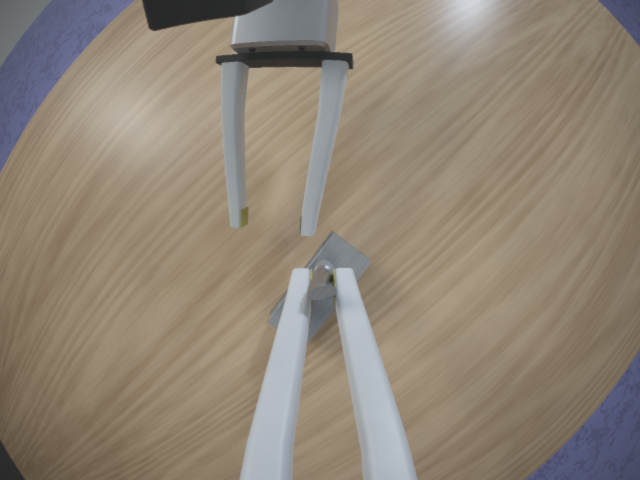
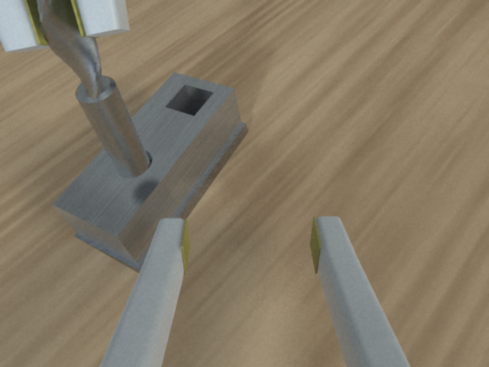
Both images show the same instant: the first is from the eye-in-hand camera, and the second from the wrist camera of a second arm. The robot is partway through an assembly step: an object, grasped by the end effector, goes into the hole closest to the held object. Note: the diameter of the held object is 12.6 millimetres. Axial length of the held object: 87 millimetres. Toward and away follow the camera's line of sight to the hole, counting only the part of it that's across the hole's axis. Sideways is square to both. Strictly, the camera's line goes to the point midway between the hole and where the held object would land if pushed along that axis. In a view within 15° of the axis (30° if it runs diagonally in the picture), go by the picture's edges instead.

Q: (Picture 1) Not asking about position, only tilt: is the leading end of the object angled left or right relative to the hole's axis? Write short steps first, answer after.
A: Leading end at (323, 268)
50 mm back along its center line: (323, 279)
If it were straight, that would be at (326, 279)
The difference has a component of 3.6 px left
At about 1.88 px/mm, that's 3.6 / 1.88 = 1.9 mm
Its rear end leans asin(1.9 / 50) = 2° that way, so its leading end points right
Final answer: right

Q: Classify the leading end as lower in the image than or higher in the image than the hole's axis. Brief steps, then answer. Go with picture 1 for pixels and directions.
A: Leading end at (323, 268), hole at (326, 279)
Gap along the axis ≈ 7.3 mm
Pushed straight in, it lands at (323, 267)
Its miss has a component of 12.4 px up in the image
Scale that way ≈ 1.37 px/mm
Offset = 12.4 / 1.37 = 9.1 mm
Final answer: higher
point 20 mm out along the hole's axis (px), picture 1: (327, 284)
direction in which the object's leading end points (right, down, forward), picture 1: [0.02, -0.02, 1.00]
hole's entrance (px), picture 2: (135, 162)
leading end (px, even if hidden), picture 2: (134, 167)
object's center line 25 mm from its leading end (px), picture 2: (110, 119)
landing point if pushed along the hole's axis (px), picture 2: (140, 178)
